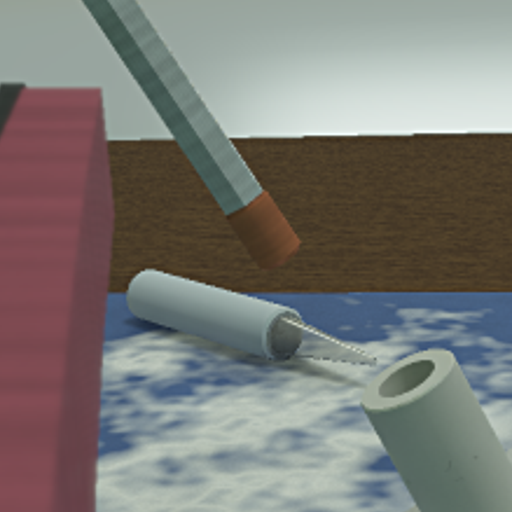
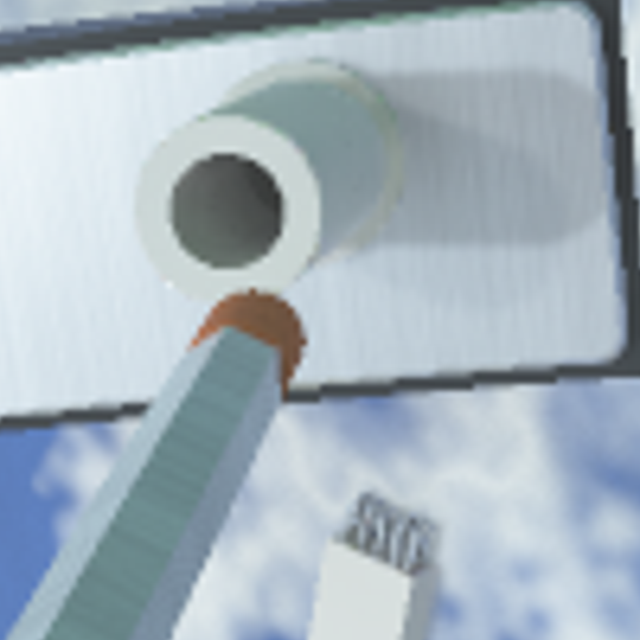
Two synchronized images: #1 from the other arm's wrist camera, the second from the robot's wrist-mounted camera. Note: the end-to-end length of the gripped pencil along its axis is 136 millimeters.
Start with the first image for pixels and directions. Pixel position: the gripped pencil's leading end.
[282, 258]
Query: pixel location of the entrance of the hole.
[406, 378]
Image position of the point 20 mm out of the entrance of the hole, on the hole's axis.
[359, 292]
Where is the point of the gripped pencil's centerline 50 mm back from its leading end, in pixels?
[138, 43]
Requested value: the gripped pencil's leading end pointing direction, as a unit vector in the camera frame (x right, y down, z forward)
[0.53, 0.83, 0.18]
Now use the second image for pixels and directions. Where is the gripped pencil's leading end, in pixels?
[255, 336]
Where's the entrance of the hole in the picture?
[227, 211]
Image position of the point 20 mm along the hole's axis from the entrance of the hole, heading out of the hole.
[176, 244]
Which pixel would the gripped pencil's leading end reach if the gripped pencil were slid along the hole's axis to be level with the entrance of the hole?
[326, 274]
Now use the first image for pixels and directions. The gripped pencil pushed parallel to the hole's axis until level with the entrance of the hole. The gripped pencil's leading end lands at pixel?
[355, 390]
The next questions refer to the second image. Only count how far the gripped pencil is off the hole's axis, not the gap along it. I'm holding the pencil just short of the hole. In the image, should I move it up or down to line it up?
up
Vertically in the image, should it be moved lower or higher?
Higher
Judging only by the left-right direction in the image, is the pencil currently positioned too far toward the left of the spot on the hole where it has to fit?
No
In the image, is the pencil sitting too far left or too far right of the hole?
Right
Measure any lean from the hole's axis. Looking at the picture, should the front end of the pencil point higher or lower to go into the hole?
lower
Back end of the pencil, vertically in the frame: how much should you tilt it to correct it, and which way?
4°, up
